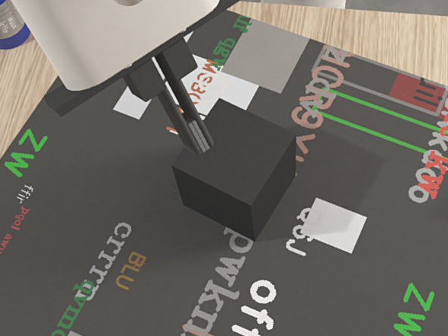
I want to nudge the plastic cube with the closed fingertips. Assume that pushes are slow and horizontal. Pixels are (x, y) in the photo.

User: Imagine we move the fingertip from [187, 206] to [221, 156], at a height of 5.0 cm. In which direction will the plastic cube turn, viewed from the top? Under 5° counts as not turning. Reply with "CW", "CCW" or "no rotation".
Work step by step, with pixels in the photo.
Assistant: In the photo, it goes mostly up.
The center of mass is at [237, 170]. Projected to the push's height, it's at [235, 159].
The push's line passes left of the center of mass.
Pushing up, left of the center of mass, turns it clockwise.
Answer: CW
